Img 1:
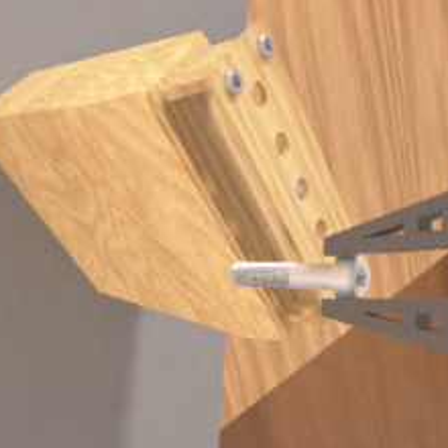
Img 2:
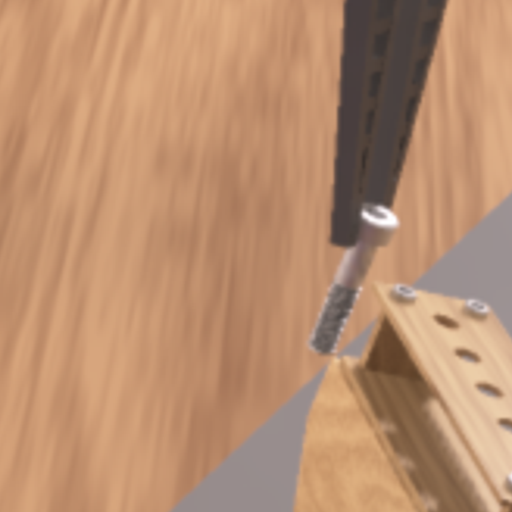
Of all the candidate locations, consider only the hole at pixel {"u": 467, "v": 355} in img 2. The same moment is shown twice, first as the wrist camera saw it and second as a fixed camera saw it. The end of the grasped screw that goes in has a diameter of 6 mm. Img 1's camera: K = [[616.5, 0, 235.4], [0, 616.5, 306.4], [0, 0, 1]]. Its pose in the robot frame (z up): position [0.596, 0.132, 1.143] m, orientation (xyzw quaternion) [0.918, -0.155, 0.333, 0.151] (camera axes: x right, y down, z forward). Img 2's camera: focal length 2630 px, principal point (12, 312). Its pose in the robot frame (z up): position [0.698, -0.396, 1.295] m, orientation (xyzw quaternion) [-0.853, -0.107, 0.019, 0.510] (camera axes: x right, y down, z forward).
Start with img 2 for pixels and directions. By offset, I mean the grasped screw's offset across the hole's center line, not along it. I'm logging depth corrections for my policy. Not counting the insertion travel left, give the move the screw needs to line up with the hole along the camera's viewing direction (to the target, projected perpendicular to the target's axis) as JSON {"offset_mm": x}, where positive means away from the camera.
{"offset_mm": 27.8}
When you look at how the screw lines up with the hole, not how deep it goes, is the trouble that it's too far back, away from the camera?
No
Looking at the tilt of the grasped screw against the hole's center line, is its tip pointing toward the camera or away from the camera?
away
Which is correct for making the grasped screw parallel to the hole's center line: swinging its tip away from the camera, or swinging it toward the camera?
toward
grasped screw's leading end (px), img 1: (237, 274)
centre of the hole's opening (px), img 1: (282, 144)
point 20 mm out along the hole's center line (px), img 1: (349, 131)
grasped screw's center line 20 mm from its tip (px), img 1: (309, 276)
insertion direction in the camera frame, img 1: [-0.78, -0.01, 0.62]
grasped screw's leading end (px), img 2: (320, 348)
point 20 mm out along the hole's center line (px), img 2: (503, 274)
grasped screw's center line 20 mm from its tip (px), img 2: (354, 266)
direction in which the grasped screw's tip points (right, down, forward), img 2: [-0.29, 0.83, 0.47]
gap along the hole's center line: 0.3 mm
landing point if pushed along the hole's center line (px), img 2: (319, 349)
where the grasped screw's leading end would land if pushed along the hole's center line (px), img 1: (236, 274)
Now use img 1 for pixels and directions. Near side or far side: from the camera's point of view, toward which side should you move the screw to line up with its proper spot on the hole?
Far side
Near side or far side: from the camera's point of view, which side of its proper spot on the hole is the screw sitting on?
Near side
